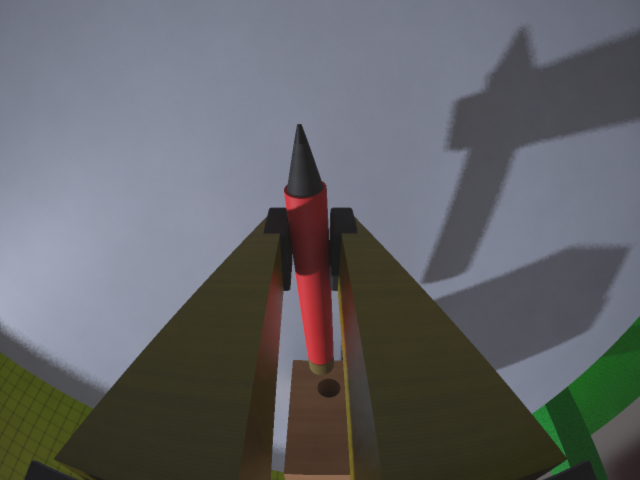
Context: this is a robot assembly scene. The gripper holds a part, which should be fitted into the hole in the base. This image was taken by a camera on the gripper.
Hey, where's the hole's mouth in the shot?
[328, 387]
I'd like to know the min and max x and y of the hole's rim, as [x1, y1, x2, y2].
[317, 378, 340, 397]
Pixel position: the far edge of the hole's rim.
[329, 378]
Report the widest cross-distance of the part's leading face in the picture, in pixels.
20
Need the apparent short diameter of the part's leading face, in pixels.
17
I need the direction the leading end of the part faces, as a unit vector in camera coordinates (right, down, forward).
[0.07, 0.79, 0.61]
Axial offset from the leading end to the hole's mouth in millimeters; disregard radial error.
18 mm
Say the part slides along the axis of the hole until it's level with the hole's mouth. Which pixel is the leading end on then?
[320, 387]
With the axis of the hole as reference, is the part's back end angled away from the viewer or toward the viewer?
Toward
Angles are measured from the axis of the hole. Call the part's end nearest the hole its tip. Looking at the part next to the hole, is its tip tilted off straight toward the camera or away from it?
Its tip is tilted off away from the camera.
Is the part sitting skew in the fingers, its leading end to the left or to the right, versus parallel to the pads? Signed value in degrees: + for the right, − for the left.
+4
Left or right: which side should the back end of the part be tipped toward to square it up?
Right
